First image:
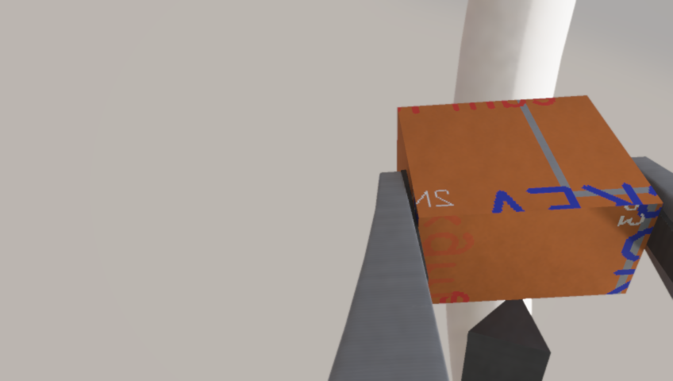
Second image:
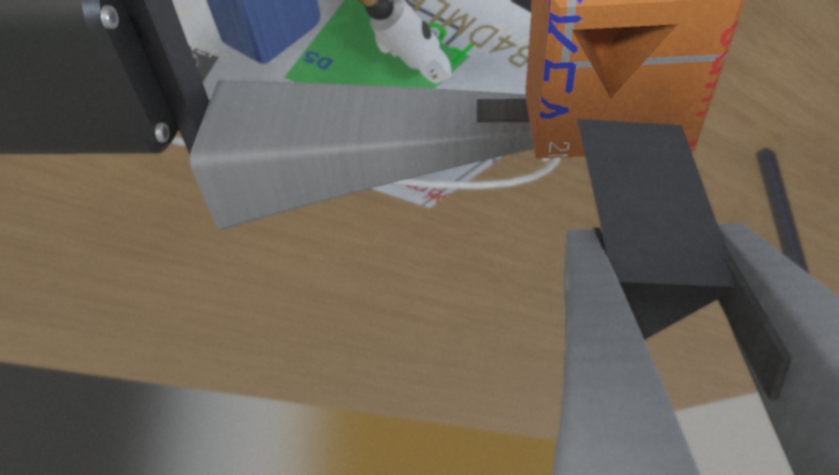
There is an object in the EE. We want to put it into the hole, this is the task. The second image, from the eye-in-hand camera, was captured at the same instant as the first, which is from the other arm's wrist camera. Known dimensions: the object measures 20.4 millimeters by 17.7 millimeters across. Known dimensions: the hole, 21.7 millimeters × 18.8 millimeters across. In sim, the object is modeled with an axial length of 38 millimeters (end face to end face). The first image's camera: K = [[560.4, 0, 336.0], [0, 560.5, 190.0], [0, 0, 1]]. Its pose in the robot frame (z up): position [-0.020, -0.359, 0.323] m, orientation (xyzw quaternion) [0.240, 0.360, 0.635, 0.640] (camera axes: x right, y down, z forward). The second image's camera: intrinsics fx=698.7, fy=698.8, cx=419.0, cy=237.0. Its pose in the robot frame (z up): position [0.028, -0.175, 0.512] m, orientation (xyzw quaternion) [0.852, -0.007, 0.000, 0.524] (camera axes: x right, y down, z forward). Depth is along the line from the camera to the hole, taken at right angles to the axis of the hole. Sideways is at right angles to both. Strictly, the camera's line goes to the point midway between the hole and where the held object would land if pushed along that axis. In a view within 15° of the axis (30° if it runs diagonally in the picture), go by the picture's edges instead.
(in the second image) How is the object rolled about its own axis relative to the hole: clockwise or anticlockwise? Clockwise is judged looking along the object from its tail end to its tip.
Clockwise

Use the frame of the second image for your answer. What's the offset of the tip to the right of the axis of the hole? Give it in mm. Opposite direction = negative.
-4.9

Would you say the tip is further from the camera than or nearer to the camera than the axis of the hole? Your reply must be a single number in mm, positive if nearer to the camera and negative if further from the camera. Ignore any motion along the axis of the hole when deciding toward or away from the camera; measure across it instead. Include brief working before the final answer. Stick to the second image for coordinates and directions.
The second image: tip at (620, 144), hole at (619, 52)
The first image: tip at (511, 323), hole at (540, 250)
Let g be the gap along the axis, d the offset away from the second image's camera, and s the offset to the right in the second image
s ≈ -4.9 mm
In the second image it looks 16.8 mm out along the axis: 0.63 g + 0.78 d + 0.02 s = 16.8
In the first image it looks -2.5 mm across the axis (right is positive): -1.0 d - 0.09 s = -2.5
Solving: g = 23.2 mm, d = 2.9 mm
Answer: -2.9

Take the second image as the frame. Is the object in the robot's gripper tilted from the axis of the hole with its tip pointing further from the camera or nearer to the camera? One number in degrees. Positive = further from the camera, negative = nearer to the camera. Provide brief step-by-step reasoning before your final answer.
Tip at (620, 144)
30 mm back along its center line: (653, 267)
If it were straight, that would be at (653, 267)
The difference has a component of 0.0 px further from the camera
At about 3.39 px/mm, that's 0.0 / 3.39 = 0.0 mm
Its tail end leans asin(0.0 / 30) = 0° that way
Answer: 0
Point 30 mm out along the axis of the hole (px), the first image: (521, 326)
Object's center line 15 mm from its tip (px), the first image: (504, 356)
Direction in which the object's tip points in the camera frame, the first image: [-0.06, -0.76, -0.64]
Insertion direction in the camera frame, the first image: [-0.06, -0.76, -0.64]
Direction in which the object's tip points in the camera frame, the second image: [0.00, -0.77, 0.63]
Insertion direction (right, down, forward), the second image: [0.00, -0.77, 0.63]
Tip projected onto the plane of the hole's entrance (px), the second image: (600, 70)
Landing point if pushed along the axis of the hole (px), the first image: (525, 262)

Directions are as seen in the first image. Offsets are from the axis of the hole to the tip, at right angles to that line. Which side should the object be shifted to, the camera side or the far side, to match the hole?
The far side, 5.1 mm.

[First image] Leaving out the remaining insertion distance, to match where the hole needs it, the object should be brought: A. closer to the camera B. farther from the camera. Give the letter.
B
